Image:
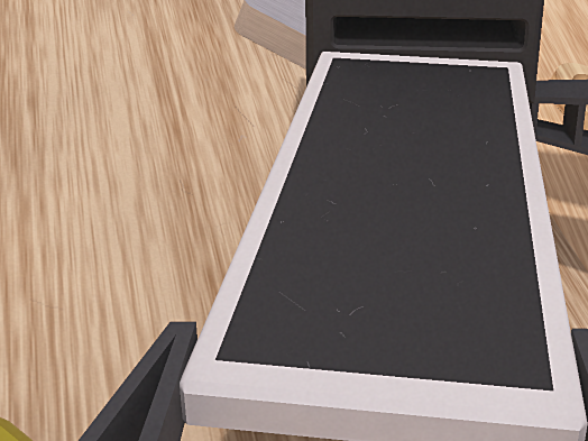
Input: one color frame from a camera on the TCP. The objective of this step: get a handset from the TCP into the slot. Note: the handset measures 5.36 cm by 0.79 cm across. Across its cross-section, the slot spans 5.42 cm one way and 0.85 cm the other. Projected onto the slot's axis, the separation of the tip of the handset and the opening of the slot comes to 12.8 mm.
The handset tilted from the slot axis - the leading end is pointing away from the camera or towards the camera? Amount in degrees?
Towards, 1°

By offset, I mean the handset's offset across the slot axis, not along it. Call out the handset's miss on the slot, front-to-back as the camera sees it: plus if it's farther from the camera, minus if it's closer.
+4.9 mm

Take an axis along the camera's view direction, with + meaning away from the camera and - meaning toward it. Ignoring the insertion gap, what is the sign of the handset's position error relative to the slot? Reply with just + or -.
+

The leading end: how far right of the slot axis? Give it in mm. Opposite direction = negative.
-4.0

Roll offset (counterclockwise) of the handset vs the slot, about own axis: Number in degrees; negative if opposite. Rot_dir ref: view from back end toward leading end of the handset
0

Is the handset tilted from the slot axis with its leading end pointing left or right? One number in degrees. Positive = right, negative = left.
6

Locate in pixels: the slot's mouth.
(429,33)

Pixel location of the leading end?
(420,68)

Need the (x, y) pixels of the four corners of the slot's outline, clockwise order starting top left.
(333,17), (526,21), (524,49), (332,45)

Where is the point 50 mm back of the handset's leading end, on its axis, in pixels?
(408,163)

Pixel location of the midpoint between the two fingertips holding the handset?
(383,346)

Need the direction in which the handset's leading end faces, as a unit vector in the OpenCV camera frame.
[0.10, -0.37, 0.93]

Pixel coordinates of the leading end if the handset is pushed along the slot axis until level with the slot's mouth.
(417,52)

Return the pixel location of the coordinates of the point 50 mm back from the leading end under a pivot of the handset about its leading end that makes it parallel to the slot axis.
(432,158)
